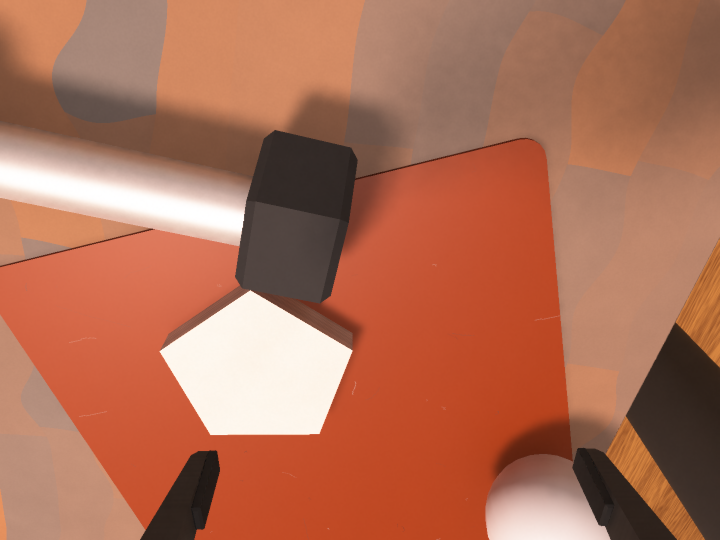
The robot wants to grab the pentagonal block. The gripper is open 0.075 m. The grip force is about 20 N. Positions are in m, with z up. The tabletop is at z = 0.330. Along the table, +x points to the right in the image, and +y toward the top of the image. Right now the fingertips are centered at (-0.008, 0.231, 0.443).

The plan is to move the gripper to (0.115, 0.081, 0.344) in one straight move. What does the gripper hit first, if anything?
The ball

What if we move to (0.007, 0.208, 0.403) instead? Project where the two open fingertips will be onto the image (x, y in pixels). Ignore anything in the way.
(309, 406) and (558, 405)

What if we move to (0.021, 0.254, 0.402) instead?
(355, 267) and (643, 267)
